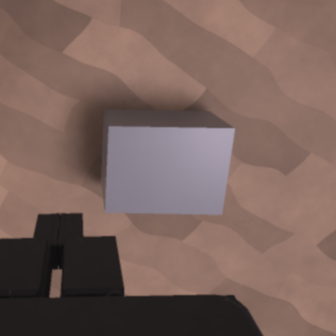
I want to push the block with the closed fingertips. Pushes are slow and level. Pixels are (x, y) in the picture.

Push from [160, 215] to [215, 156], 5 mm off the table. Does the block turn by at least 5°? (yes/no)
yes
